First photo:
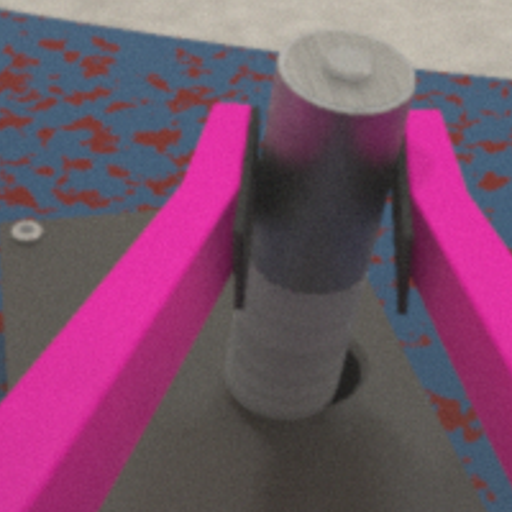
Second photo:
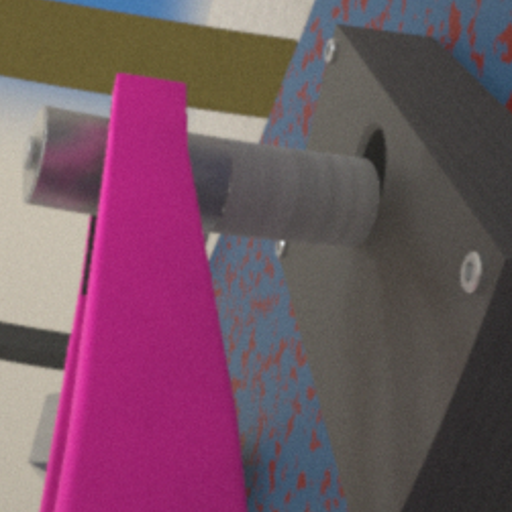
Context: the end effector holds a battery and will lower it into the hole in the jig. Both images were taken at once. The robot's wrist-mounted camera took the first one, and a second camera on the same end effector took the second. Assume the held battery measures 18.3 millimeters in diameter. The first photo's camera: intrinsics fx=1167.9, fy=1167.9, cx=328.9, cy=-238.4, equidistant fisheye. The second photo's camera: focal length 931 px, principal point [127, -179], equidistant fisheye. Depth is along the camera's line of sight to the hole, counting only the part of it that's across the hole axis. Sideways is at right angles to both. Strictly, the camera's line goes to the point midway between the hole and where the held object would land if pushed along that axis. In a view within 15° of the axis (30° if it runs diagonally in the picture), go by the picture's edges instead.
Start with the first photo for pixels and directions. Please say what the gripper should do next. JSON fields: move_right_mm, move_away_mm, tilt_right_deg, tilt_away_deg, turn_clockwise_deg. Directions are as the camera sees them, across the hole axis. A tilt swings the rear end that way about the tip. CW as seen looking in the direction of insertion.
{"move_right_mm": 4.0, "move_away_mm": 4.9, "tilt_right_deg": -7, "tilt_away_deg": 8, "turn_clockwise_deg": 0}

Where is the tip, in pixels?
[280, 377]

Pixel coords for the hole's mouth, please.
[304, 365]

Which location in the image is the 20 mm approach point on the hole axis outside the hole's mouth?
[306, 275]

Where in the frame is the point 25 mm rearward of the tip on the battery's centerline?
[302, 276]

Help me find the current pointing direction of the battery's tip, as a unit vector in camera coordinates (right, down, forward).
[-0.16, 0.92, 0.36]

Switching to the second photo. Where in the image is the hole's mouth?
[367, 173]

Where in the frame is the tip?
[357, 203]

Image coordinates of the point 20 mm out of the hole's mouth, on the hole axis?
[271, 163]

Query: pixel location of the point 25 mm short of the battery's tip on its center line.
[241, 188]

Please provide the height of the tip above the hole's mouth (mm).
1.7

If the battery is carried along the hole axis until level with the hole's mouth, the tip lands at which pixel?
[365, 203]

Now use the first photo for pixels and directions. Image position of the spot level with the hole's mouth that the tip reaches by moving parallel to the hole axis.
[280, 384]
